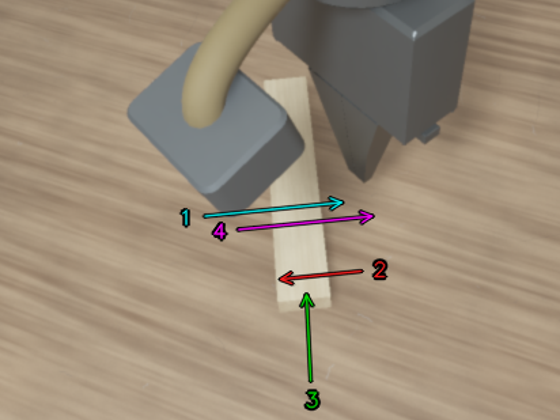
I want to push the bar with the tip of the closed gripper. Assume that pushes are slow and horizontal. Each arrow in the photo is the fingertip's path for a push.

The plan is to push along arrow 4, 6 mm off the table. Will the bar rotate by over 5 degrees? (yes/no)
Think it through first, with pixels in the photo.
The push goes from [238, 229] to [371, 216].
In the photo, it goes mostly right.
The center of mass is at [294, 183].
The push's line passes below the center of mass.
Pushing right, below the center of mass, turns it counterclockwise.
Answer: yes
